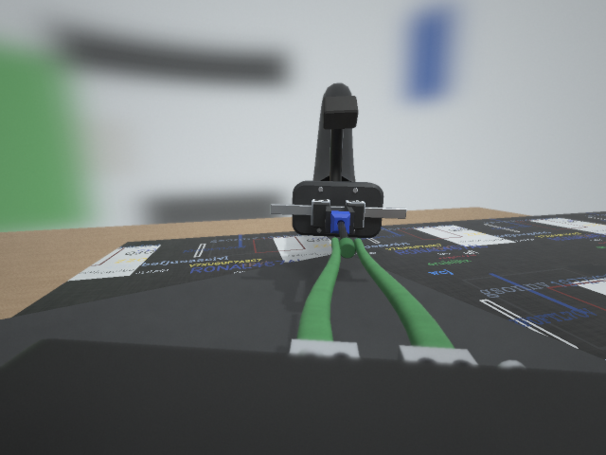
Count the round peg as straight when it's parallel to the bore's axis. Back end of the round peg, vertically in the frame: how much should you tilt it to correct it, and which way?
4°, up
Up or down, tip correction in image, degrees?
Down 4°
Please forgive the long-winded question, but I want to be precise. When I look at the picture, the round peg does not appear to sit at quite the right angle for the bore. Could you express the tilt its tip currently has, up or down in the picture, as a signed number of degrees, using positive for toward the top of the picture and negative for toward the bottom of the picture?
+4°
